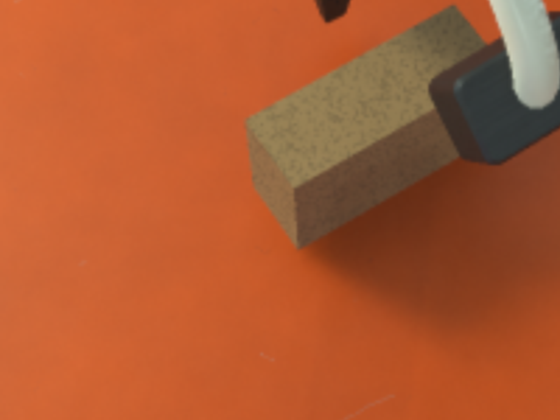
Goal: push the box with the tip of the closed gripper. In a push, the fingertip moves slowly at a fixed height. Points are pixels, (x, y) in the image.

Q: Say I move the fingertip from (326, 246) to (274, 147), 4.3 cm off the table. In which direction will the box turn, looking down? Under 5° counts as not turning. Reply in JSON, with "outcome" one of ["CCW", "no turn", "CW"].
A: {"outcome": "CW"}
